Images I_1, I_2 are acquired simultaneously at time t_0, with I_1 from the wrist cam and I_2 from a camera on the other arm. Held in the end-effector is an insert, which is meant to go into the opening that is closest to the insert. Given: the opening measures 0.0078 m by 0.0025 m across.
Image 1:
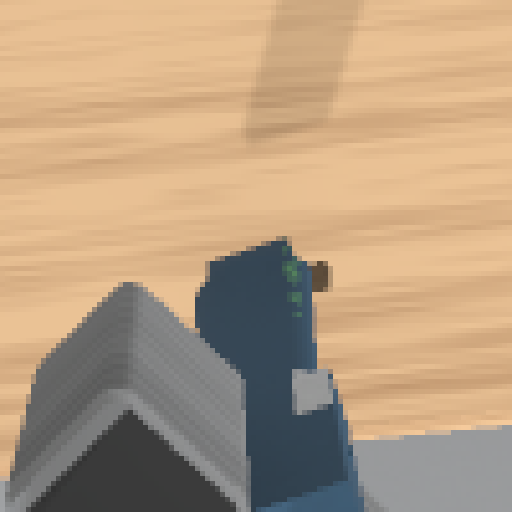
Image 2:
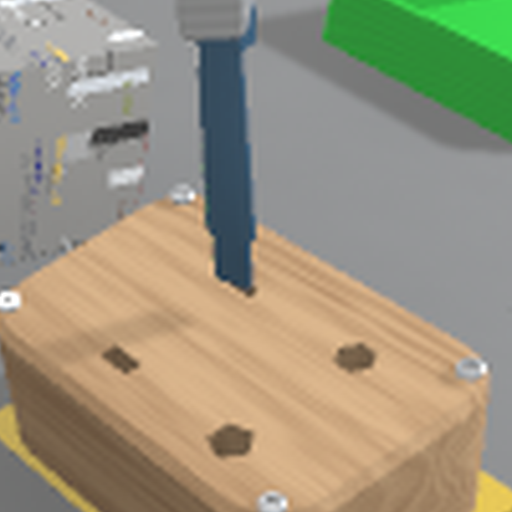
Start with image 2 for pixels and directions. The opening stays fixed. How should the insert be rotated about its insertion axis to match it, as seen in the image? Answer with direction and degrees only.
clockwise 13 degrees
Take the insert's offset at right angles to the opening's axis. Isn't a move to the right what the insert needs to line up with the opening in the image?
Yes
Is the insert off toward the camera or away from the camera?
toward the camera
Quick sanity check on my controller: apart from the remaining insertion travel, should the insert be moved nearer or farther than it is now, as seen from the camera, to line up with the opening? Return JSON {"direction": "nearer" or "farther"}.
{"direction": "farther"}
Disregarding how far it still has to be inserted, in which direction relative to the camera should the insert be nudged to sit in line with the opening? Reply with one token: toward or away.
away
